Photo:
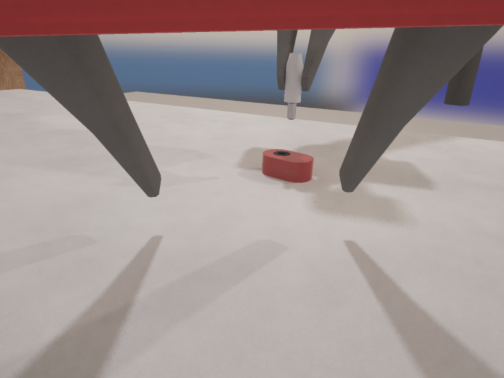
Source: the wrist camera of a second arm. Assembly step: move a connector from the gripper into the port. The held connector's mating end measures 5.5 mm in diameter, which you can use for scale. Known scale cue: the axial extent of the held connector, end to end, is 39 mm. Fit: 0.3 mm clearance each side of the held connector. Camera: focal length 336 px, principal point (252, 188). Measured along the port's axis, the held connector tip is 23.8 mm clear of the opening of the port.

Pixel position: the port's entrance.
(281, 153)
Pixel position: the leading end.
(291, 119)
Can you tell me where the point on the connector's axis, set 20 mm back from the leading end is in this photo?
(293, 86)
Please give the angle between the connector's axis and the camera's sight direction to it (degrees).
80
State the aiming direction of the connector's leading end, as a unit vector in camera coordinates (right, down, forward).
[-0.03, 0.93, 0.38]
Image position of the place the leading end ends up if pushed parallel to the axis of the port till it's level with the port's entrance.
(288, 154)
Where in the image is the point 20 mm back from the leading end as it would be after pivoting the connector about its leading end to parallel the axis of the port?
(293, 86)
